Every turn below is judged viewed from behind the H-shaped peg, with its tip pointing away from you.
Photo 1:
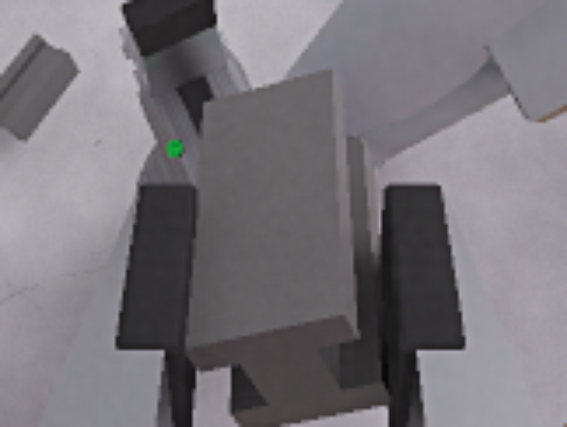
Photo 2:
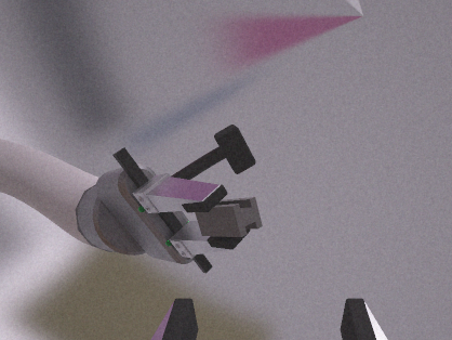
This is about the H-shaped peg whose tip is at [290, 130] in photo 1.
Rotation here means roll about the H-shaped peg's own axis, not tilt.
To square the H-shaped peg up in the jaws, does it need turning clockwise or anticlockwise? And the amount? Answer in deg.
clockwise, 20°
